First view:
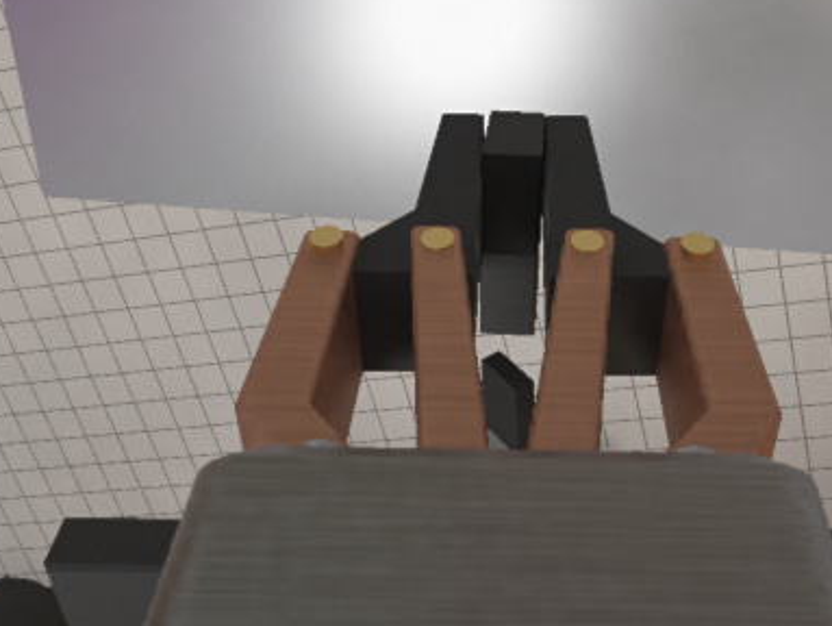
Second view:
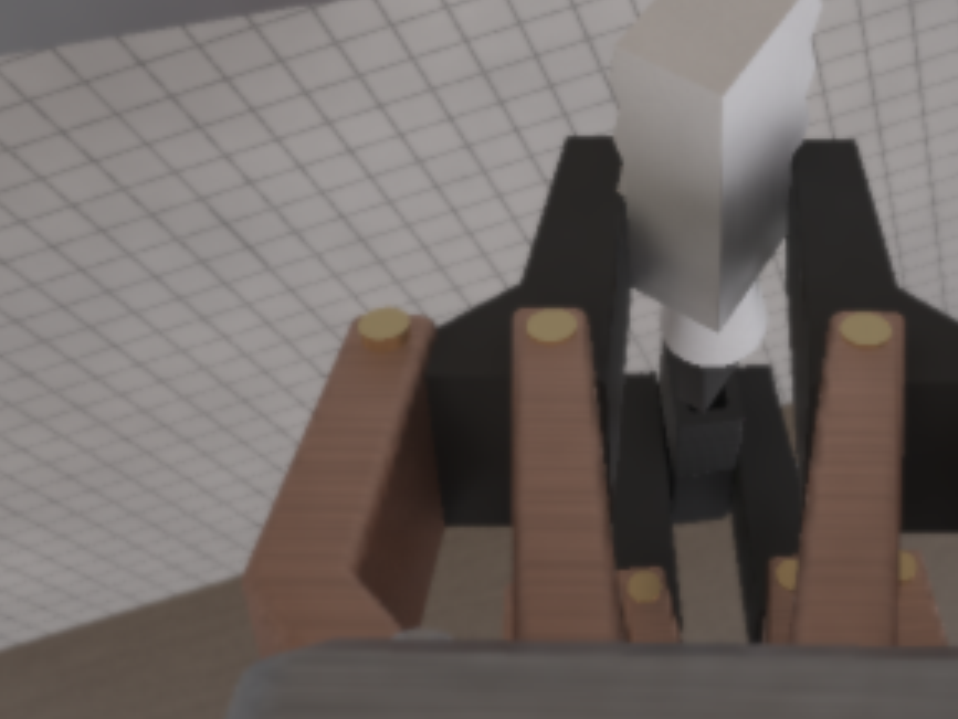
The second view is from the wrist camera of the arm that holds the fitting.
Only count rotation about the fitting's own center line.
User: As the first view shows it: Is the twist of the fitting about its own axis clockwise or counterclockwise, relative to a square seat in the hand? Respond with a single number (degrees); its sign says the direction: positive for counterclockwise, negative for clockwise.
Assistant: 30.6
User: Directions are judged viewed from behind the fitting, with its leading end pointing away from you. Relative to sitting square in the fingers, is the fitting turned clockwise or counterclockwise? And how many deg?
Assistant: clockwise, 30.6°
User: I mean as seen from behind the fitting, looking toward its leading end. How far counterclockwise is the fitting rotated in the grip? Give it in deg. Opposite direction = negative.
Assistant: -30.6
